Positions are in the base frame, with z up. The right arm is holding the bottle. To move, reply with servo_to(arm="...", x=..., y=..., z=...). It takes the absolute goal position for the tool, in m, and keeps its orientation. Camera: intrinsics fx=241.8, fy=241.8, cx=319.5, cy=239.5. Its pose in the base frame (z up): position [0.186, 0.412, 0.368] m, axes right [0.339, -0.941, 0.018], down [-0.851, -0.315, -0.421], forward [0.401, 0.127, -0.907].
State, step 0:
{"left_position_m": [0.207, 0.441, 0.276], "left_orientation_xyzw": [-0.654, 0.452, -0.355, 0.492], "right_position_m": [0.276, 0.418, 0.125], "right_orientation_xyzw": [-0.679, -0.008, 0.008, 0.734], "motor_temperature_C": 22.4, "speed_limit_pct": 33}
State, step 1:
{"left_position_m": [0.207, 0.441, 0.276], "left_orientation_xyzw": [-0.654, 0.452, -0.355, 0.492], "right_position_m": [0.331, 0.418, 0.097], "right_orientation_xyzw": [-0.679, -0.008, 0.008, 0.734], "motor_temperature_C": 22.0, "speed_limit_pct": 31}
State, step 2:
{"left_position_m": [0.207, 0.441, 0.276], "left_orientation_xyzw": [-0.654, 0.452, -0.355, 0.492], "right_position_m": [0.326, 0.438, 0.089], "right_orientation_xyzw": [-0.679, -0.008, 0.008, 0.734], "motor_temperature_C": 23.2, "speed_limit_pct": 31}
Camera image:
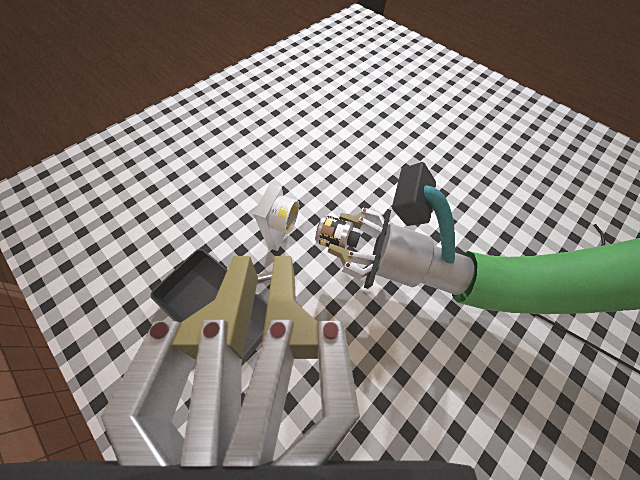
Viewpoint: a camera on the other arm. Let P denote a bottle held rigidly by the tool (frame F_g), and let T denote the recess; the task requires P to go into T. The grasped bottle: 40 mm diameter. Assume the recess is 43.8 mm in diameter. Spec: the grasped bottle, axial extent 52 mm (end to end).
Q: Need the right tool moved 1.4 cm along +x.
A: servo_to(arm="right", x=0.340, y=0.438, z=0.089)
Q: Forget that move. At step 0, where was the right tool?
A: [0.276, 0.418, 0.125]
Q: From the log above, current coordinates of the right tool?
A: [0.326, 0.438, 0.089]
